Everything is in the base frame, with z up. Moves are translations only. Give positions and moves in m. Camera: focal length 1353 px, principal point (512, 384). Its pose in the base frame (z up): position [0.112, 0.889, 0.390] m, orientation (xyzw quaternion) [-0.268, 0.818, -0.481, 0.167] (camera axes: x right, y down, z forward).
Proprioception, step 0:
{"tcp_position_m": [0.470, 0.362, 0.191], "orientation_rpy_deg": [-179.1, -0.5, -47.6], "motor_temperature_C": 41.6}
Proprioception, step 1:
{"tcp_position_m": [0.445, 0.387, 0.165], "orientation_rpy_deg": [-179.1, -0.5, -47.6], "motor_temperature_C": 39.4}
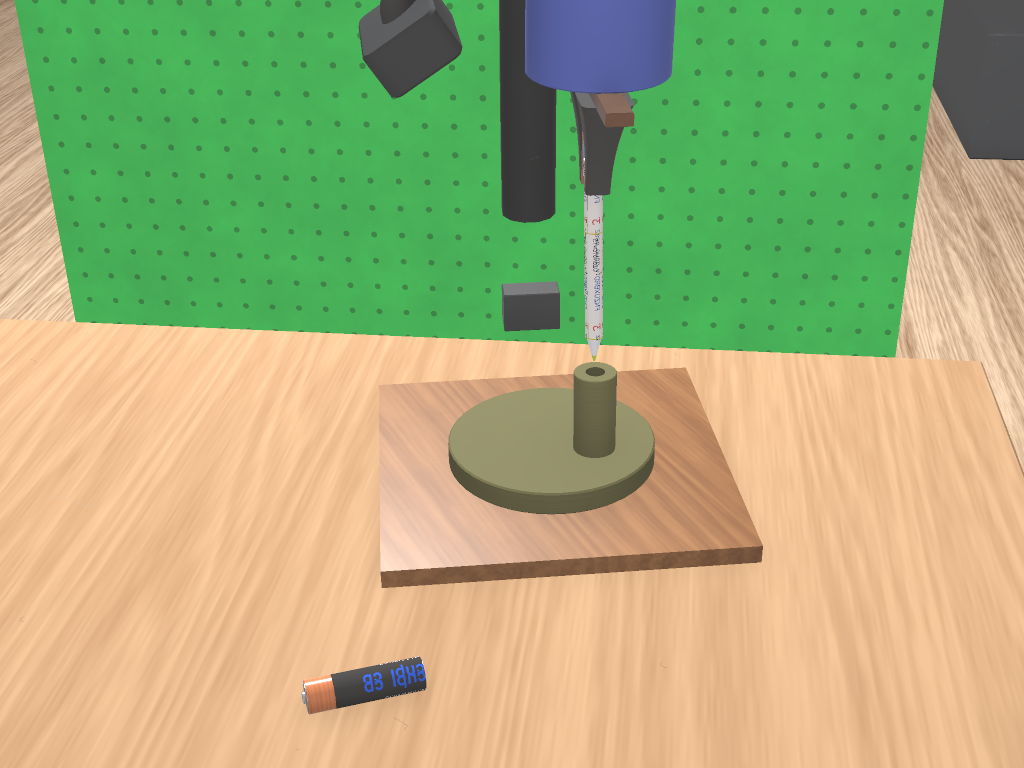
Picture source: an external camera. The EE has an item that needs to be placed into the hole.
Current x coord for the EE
0.445
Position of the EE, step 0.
[0.470, 0.362, 0.191]
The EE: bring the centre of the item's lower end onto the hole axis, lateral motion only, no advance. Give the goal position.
[0.445, 0.387, 0.165]
